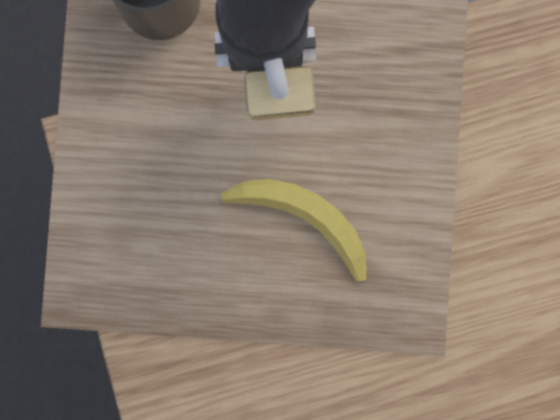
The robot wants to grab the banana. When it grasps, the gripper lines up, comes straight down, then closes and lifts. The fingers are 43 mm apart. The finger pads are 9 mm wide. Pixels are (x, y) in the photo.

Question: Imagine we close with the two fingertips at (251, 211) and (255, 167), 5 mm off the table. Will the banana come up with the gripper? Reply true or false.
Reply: true
